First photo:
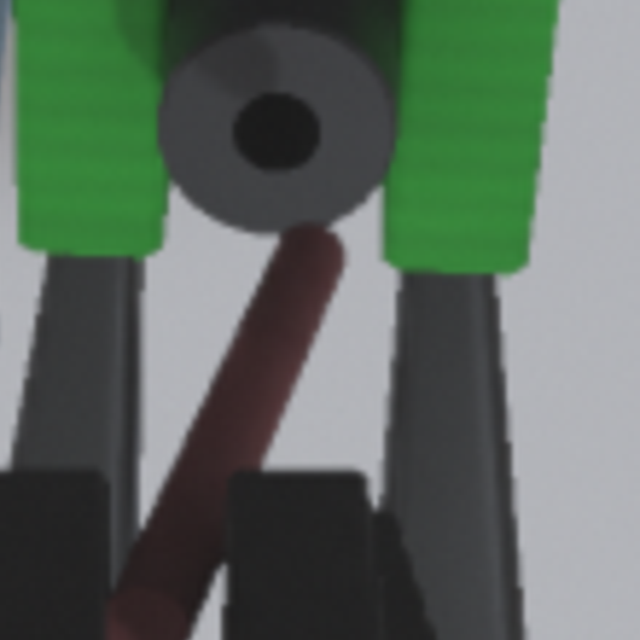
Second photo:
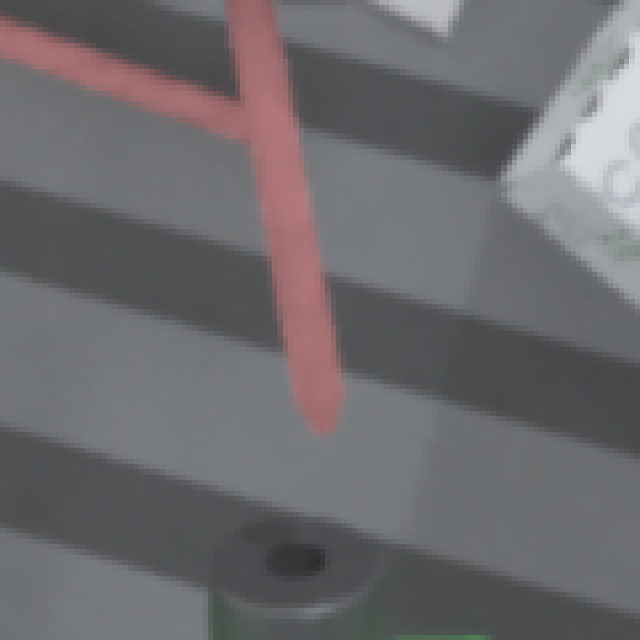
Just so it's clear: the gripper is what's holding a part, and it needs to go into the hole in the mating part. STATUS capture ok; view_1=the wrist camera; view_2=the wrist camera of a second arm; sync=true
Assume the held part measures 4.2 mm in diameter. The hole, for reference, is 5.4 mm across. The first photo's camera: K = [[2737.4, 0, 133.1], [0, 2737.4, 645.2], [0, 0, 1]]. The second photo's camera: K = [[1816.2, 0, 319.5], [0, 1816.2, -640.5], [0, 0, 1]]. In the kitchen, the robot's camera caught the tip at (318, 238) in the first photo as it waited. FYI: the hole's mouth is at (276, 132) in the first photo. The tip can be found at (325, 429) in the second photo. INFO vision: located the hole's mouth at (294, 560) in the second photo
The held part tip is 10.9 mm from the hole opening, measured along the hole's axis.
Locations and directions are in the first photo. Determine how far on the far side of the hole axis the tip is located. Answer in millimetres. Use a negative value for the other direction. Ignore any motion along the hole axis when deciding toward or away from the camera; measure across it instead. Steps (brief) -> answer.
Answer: The first photo: tip at (318, 238), hole at (276, 132)
The second photo: tip at (325, 429), hole at (294, 560)
Let g be the gap along the axis, d the offset away from the first photo's camera, and s the offset to the right in the first photo
s ≈ 2.8 mm
In the first photo it looks 5.9 mm out along the axis: 0.46 g + 0.89 d - 0.02 s = 5.9
In the second photo it looks 9.1 mm out along the axis: 0.88 g - 0.47 d = 9.1
Solving: g = 10.9 mm, d = 1.1 mm
So: 1.1
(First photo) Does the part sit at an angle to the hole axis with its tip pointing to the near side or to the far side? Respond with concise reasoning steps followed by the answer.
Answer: Tip at (318, 238)
30 mm back along its center line: (210, 482)
If it were straight, that would be at (308, 538)
The difference has a component of 45.3 px to the near side
At about 16.66 px/mm, that's 45.3 / 16.66 = 2.7 mm
Its back end leans asin(2.7 / 30) = 5° that way, so its tip points to the far side
So: far side
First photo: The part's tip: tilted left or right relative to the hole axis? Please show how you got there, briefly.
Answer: Tip at (318, 238)
30 mm back along its center line: (210, 482)
If it were straight, that would be at (308, 538)
The difference has a component of 100.7 px left
At about 20.32 px/mm, that's 100.7 / 20.32 = 5.0 mm
Its back end leans asin(5.0 / 30) = 10° that way, so its tip points right
So: right
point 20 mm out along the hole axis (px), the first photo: (266, 300)
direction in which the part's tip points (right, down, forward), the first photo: [0.23, -0.52, 0.82]
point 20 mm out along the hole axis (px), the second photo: (290, 311)
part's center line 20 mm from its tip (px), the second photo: (281, 180)
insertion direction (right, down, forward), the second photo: [0.02, 0.99, -0.10]
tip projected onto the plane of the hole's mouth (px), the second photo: (328, 566)
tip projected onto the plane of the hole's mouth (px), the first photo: (321, 150)
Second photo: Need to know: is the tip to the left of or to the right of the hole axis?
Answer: right
